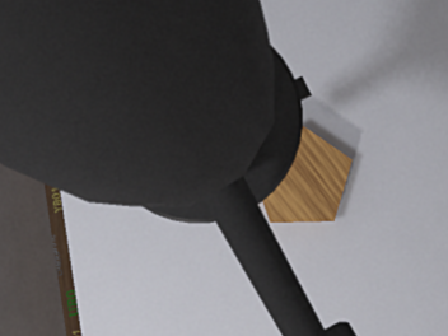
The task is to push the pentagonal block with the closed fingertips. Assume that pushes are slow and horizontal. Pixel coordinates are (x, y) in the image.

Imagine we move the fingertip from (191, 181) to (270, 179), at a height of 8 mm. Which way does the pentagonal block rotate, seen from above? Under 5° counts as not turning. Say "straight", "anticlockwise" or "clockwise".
straight
